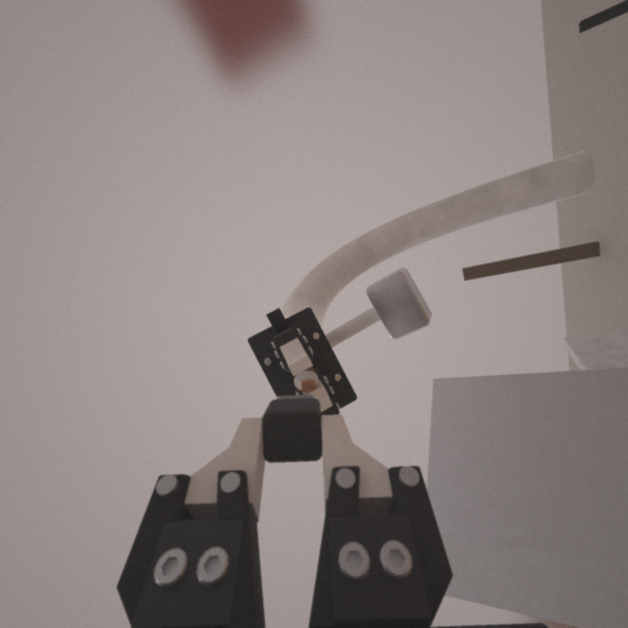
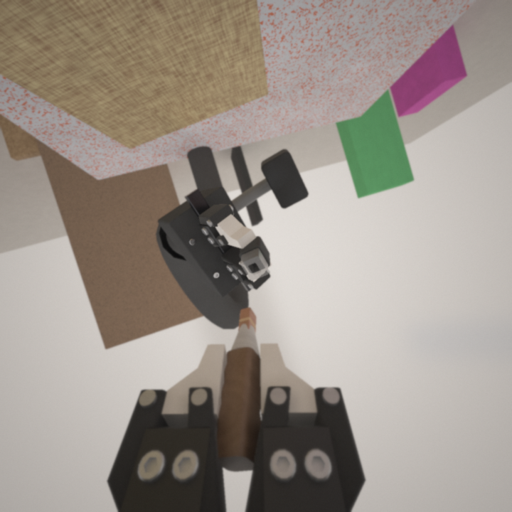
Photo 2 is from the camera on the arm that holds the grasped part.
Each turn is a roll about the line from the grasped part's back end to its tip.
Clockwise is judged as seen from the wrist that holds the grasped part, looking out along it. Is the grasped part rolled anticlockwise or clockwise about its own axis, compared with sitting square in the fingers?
Anticlockwise

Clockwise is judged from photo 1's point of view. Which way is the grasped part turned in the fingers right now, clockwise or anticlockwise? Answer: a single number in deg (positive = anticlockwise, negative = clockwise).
-21.6

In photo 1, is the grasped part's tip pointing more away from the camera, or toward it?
Toward

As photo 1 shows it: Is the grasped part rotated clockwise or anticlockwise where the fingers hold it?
Clockwise

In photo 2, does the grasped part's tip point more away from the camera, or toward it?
Away

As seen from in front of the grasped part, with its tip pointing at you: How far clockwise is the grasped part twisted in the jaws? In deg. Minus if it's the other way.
21.6
